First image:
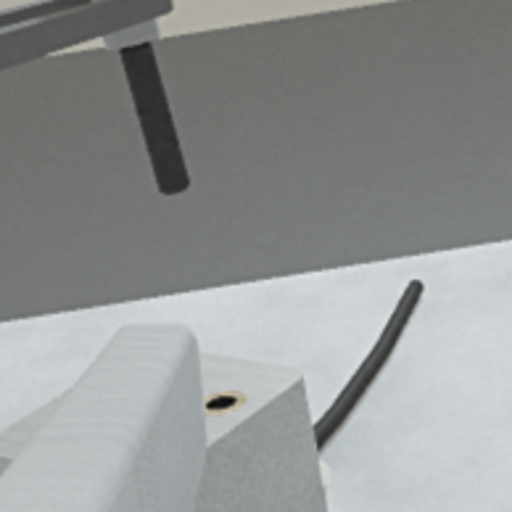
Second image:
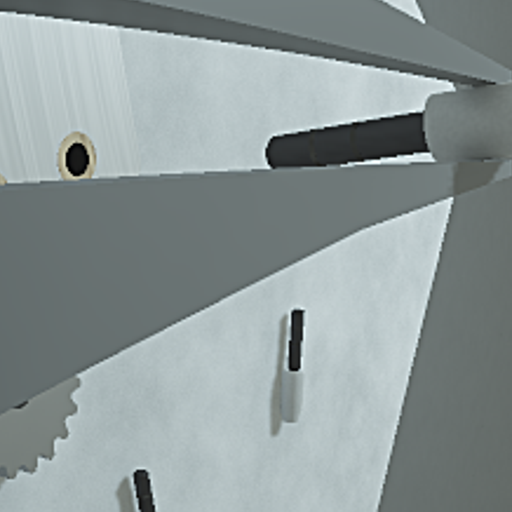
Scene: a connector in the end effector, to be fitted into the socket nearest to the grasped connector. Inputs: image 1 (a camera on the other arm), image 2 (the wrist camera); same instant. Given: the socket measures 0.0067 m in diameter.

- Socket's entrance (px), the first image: (221,403)
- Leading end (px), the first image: (176,191)
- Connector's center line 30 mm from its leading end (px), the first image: (133,42)
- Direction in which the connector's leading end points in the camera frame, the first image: [0.23, 0.93, 0.29]
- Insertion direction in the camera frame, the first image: [0.14, 0.91, 0.38]
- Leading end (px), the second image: (272,155)
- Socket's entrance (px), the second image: (77,159)
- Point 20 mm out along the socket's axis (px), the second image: (151,157)
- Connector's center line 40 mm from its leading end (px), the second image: (500,120)
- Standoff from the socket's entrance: 0.047 m
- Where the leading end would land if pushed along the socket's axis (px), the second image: (76,159)
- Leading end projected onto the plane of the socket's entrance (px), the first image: (220,403)

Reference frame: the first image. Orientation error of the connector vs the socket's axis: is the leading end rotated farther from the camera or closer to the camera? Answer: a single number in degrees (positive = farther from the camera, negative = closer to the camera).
-6

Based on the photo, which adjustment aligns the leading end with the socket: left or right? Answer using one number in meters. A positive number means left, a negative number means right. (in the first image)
0.000
